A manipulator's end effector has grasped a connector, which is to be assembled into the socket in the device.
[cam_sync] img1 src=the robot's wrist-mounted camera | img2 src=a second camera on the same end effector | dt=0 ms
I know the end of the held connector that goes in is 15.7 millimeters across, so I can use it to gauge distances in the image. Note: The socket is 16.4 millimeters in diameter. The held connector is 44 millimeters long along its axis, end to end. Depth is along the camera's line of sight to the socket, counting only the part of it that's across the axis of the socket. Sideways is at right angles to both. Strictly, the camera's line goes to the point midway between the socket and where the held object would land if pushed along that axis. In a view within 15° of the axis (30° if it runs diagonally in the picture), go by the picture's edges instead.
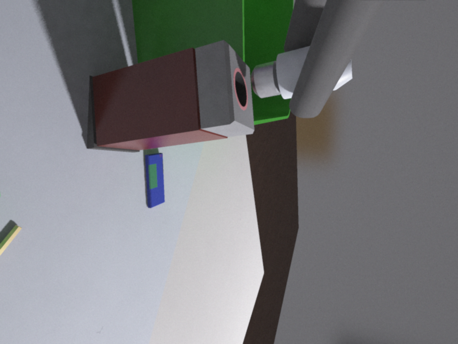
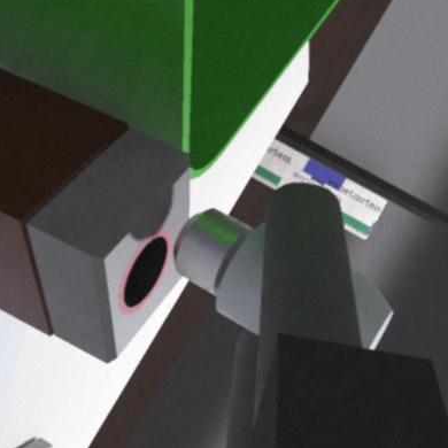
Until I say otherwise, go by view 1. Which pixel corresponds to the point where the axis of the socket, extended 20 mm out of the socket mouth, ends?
(283, 80)
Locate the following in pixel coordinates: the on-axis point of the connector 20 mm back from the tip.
(294, 74)
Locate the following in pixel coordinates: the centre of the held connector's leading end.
(255, 82)
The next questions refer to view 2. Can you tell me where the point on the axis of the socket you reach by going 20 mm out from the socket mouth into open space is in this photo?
(229, 313)
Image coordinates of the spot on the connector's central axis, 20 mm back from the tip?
(269, 281)
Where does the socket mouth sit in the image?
(146, 272)
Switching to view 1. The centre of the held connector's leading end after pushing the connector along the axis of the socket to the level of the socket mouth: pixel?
(246, 84)
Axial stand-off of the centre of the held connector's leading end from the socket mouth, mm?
5 mm
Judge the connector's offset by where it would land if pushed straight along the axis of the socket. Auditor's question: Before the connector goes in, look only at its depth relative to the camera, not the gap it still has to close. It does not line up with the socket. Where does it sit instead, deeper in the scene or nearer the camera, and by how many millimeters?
Deeper in the scene, 10 mm
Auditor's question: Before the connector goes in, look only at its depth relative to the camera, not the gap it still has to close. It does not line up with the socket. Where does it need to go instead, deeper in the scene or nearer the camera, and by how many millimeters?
Nearer the camera, 10 mm
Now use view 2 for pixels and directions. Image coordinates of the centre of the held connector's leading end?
(188, 236)
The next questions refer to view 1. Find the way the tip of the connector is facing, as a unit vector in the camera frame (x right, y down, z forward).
[-0.89, 0.05, 0.44]
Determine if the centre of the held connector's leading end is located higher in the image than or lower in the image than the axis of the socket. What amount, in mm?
2 mm higher
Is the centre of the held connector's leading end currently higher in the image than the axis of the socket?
yes
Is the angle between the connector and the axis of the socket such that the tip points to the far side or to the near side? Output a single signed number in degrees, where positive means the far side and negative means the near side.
+4
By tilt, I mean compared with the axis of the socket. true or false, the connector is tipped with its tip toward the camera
false
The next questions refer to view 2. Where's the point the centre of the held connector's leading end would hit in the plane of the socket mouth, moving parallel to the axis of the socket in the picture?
(170, 227)
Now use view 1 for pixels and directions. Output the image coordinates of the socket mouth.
(241, 89)
